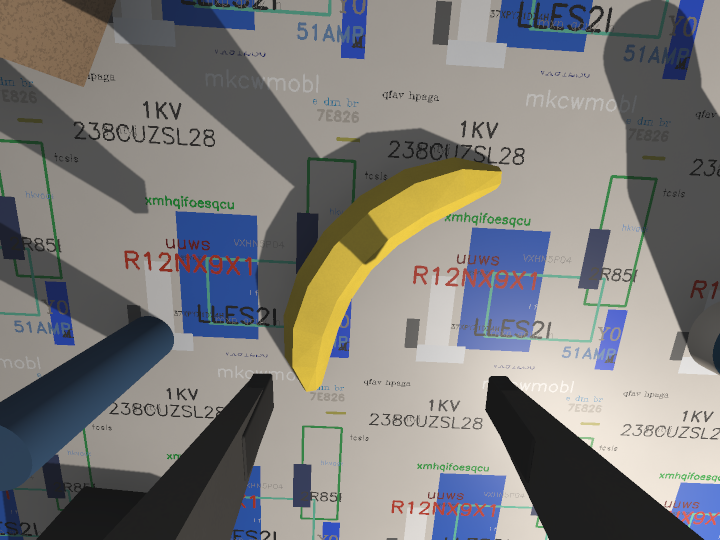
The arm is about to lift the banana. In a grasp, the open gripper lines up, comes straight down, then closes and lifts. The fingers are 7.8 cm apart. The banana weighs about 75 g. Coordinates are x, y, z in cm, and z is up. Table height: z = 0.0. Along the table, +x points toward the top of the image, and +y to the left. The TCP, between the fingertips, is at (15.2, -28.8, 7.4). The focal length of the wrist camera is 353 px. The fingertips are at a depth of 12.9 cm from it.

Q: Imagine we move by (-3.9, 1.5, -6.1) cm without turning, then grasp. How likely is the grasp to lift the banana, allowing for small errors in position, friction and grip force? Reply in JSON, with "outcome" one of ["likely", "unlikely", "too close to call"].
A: {"outcome": "unlikely"}
